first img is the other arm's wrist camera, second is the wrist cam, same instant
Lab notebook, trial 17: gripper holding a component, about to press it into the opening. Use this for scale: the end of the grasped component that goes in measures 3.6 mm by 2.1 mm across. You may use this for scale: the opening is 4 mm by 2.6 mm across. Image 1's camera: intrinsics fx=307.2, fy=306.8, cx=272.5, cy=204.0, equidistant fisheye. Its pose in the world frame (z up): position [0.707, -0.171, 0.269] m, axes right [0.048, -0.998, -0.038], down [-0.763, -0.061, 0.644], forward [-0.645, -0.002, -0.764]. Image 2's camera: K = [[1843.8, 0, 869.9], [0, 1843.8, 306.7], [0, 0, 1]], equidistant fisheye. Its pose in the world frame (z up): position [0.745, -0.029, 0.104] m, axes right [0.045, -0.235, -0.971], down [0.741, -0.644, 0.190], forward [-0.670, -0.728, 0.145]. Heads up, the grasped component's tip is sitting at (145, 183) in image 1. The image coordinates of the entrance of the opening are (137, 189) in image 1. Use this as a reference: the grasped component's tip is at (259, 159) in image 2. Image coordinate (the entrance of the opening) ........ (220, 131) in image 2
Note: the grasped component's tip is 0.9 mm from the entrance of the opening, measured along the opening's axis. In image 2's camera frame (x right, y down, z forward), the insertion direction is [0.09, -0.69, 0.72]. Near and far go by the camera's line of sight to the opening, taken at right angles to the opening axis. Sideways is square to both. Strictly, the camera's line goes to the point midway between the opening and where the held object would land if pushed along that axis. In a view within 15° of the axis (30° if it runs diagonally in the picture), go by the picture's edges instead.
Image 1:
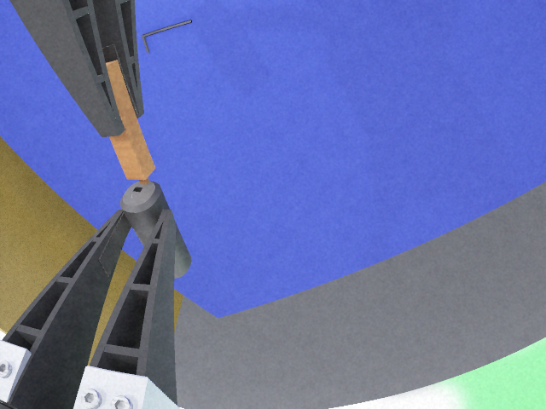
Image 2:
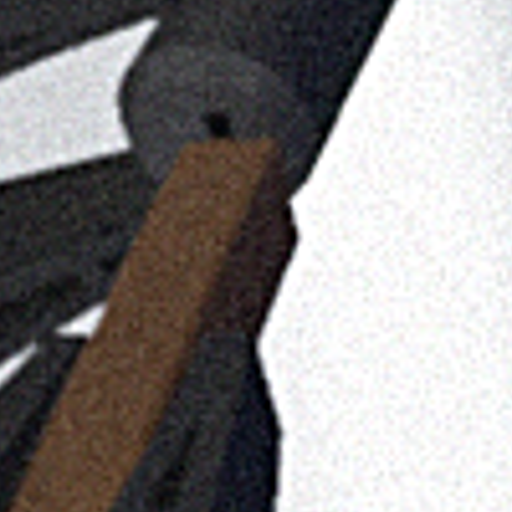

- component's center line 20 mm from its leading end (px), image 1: (128, 142)
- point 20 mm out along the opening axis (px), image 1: (120, 151)
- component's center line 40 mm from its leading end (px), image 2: (111, 497)
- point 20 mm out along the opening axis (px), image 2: (133, 295)
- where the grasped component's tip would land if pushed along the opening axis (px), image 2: (262, 152)
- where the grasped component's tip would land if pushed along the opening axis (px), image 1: (145, 184)
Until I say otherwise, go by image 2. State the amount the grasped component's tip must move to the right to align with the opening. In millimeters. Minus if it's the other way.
-4.0
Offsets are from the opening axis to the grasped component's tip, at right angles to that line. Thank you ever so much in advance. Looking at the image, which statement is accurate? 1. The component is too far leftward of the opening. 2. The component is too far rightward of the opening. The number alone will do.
2
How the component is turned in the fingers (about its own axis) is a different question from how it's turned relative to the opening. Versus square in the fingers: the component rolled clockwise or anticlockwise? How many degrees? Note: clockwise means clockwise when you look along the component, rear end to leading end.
Can't tell exactly from this view: somewhere between 19° clockwise and 22° anticlockwise. I'd look again from closer, or from another side.
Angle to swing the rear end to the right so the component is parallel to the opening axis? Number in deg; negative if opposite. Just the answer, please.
-1
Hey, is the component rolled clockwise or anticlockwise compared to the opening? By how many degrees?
Can't tell exactly from this view: probably between 30° clockwise and 11° anticlockwise. A closer look or another angle would help.
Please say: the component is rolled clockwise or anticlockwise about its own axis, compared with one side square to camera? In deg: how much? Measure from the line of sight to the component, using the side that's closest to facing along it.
Hard to tell from this view: somewhere between 23° anticlockwise and 64° anticlockwise. A closer look or another angle would help.
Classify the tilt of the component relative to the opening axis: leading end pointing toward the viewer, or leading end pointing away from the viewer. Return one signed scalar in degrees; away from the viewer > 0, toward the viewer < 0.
7
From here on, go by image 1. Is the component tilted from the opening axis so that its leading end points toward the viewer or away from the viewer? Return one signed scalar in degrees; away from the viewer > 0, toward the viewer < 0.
-7
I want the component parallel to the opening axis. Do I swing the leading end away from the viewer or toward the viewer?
away
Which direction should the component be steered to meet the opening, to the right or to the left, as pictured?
It should be steered to the left.
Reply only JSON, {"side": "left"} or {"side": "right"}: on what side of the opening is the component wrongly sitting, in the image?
{"side": "right"}
